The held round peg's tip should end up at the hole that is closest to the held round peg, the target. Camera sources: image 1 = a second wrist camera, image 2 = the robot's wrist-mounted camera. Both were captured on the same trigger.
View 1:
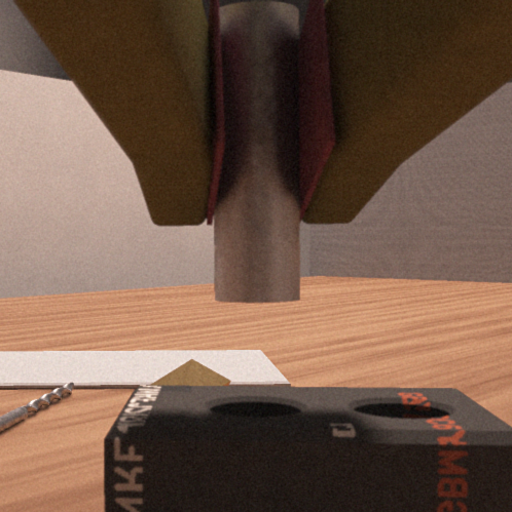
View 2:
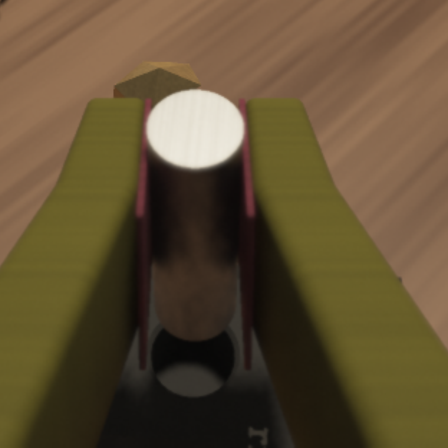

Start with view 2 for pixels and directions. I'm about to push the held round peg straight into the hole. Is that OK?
Yes. It's lined up and straight, so slide it straight in.
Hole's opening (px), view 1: (255, 405)
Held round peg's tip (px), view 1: (257, 299)
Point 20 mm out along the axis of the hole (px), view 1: (255, 252)
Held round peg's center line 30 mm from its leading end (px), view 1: (255, 64)
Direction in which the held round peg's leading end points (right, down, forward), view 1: [0.01, 1.00, 0.05]
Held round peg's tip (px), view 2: (195, 302)
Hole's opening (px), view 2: (193, 353)
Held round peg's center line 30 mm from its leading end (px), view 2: (195, 163)
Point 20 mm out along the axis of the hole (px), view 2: (194, 275)
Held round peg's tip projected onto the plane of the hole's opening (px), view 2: (194, 354)
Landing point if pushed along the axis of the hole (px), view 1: (257, 406)
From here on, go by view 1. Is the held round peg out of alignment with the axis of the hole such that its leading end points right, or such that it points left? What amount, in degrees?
Right, 1°
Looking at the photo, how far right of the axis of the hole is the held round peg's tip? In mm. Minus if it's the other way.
0
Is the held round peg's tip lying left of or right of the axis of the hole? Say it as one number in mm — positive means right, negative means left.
0
